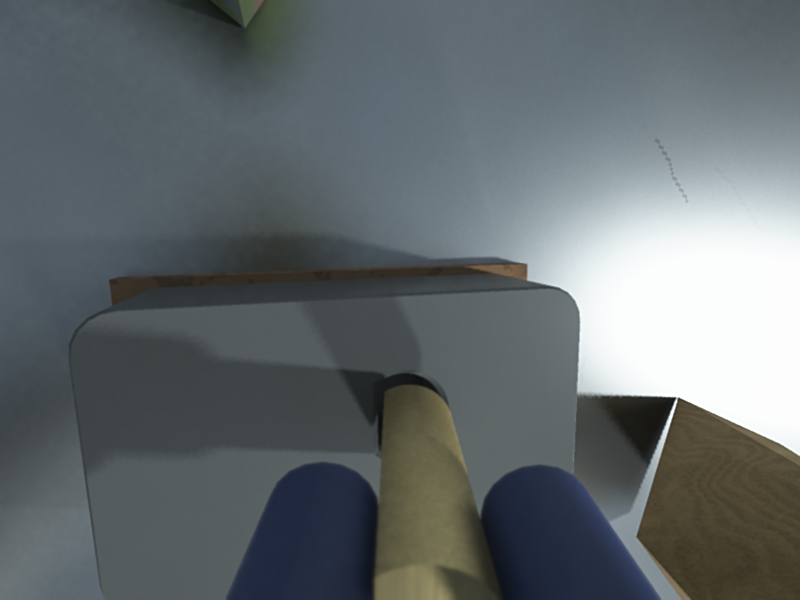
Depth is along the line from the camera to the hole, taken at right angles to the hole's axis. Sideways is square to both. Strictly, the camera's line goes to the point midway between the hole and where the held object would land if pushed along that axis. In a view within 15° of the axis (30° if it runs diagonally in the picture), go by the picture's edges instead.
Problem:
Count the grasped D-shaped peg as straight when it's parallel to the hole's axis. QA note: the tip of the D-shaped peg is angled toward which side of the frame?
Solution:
Right
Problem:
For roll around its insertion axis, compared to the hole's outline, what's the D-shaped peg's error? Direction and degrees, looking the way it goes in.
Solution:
Clockwise 2°
